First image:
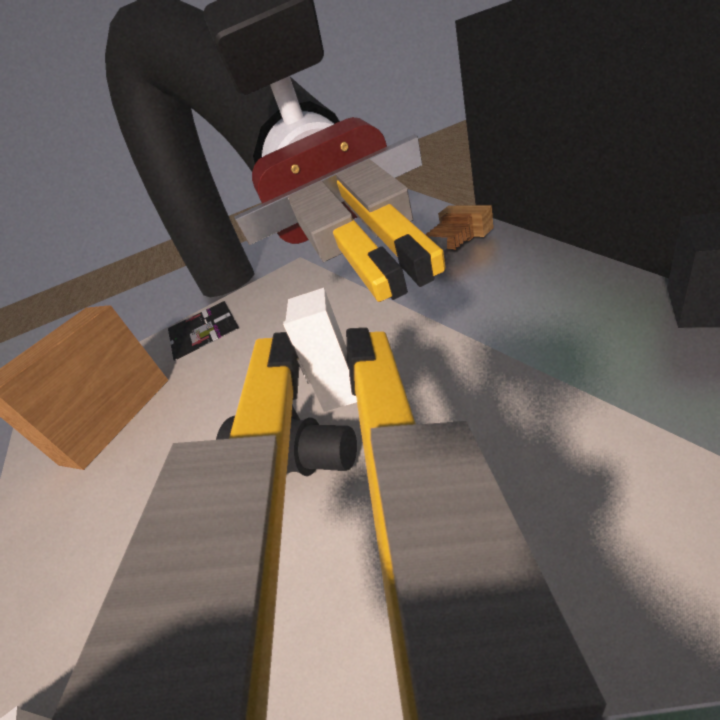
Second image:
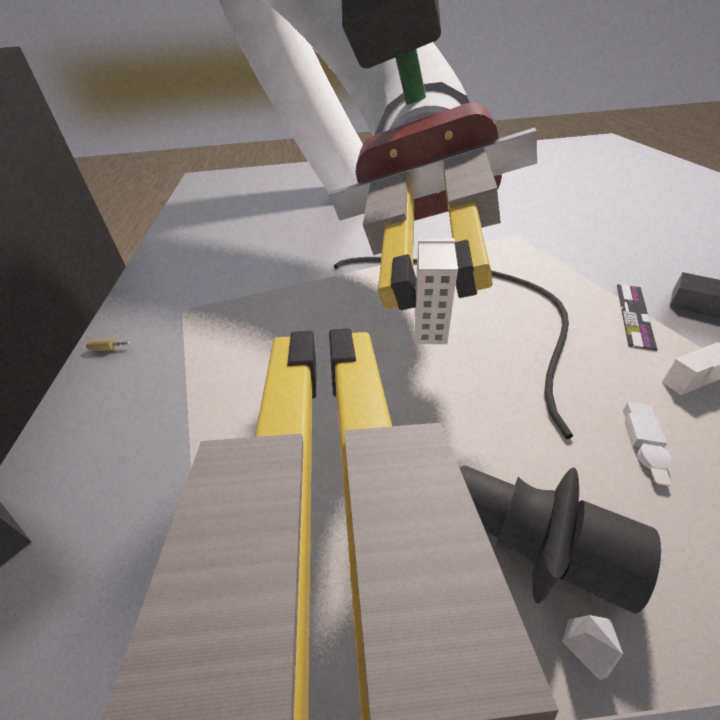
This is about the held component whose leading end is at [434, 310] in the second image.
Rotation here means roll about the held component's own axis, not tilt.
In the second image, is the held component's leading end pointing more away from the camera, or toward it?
toward
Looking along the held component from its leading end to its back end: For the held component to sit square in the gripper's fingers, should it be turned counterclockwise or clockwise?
counterclockwise
